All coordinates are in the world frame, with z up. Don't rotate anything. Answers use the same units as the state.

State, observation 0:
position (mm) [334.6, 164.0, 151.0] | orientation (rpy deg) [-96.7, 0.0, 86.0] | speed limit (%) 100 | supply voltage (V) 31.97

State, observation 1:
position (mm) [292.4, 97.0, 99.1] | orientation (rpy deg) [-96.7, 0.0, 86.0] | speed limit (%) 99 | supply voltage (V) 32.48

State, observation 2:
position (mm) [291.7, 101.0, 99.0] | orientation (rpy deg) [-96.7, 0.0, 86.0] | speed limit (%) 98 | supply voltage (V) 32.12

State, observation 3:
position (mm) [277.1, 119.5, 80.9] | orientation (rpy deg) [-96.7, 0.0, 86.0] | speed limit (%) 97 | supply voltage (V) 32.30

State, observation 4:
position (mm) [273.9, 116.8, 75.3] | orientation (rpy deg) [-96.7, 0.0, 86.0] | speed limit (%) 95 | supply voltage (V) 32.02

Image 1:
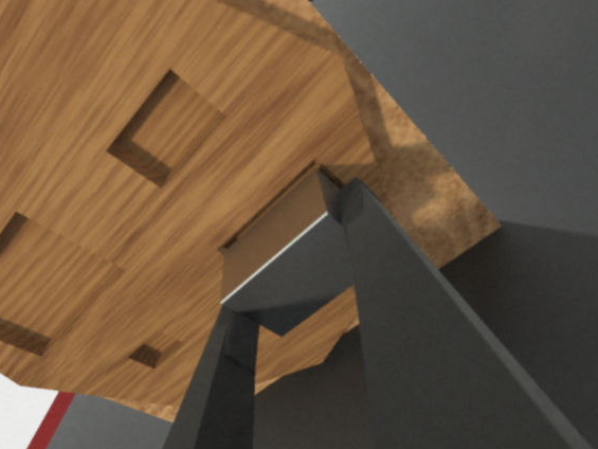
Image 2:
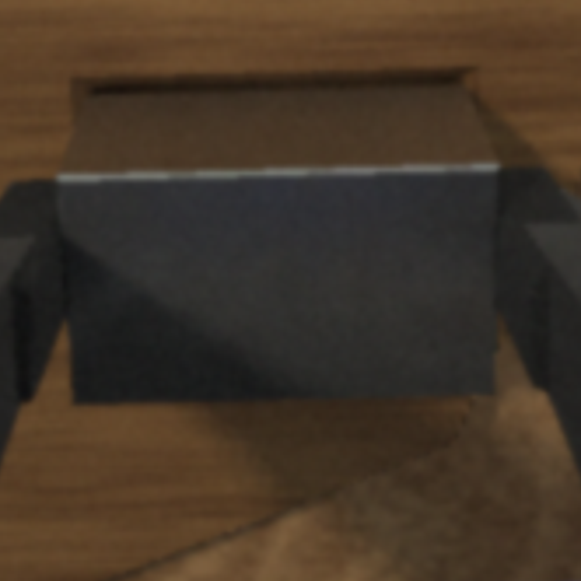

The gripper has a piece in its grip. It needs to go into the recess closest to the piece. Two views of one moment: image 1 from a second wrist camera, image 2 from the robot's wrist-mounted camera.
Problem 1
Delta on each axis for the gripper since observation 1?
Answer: [-18.5, 19.8, -23.8]
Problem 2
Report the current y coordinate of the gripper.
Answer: 116.8 mm
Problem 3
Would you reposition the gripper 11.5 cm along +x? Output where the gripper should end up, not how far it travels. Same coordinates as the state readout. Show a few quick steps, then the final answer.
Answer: Now at [273.9, 116.8, 75.3]
Move by [115.0, 0.0, 0.0]
x: 273.9 + 115.0 = 388.9
y: 116.8 + 0.0 = 116.8
z: 75.3 + 0.0 = 75.3
=> [388.9, 116.8, 75.3]
